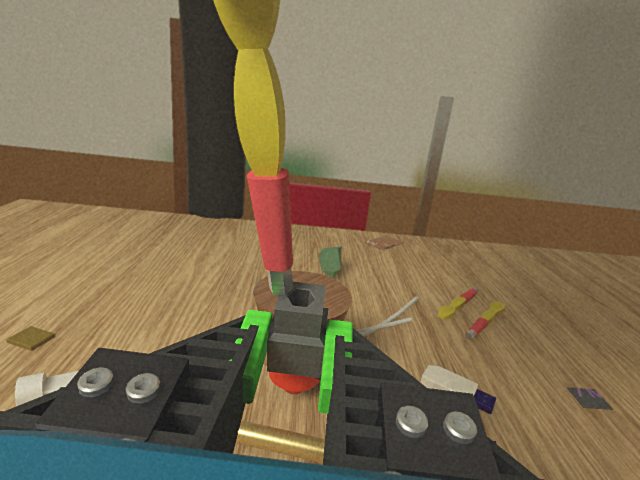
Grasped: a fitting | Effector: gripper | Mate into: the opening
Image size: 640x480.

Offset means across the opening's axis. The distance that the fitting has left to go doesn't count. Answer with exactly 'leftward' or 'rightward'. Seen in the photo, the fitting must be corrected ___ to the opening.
rightward
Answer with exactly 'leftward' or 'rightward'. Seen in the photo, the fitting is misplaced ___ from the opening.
leftward
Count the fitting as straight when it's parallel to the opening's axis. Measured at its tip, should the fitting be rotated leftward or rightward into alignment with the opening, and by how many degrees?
Leftward, 7.1°
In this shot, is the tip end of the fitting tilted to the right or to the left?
It's tilted to the right.
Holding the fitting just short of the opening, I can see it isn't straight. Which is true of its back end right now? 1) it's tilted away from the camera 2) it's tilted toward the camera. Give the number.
1
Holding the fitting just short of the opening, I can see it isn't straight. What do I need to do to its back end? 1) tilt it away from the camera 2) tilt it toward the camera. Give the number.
2
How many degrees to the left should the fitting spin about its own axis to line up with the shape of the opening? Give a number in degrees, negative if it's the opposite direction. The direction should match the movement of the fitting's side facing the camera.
-2.7
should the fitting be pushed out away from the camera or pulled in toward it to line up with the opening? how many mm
pulled in toward the camera, 2 mm
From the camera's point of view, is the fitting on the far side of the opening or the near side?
The far side
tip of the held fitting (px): (281, 288)
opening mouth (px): (301, 296)
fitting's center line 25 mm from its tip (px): (270, 197)
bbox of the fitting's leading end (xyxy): [269, 282, 293, 295]
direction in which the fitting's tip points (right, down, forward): [0.04, 0.87, 0.49]
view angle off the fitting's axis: 53.4°
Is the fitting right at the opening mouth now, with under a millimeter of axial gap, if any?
yes
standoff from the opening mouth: 1 mm
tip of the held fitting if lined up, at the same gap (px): (301, 295)
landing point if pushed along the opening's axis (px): (281, 290)
